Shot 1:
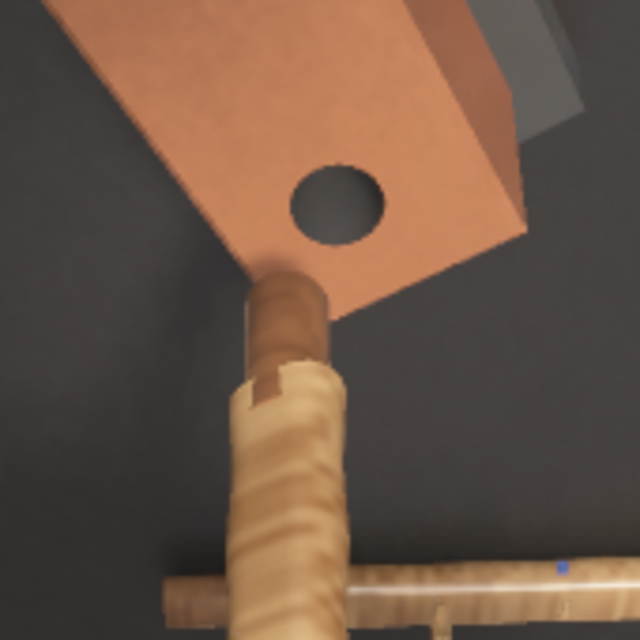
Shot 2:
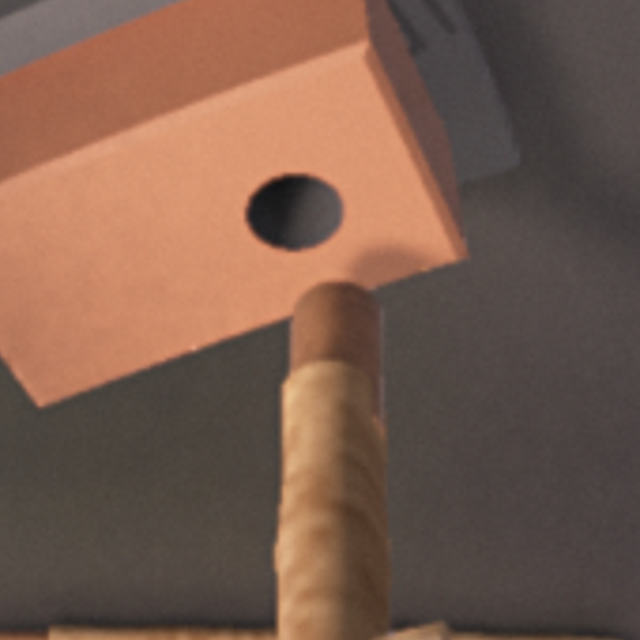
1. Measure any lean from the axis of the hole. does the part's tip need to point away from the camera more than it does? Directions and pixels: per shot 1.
no
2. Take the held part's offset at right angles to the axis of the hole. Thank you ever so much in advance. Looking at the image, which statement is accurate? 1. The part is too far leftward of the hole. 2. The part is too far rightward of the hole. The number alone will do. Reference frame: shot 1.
1
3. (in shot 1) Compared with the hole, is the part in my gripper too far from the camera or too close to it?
It's too far from the camera.
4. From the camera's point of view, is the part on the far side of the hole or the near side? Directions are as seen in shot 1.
The far side
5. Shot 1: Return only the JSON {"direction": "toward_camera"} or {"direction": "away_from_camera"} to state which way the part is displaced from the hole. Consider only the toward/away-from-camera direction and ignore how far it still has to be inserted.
{"direction": "away_from_camera"}
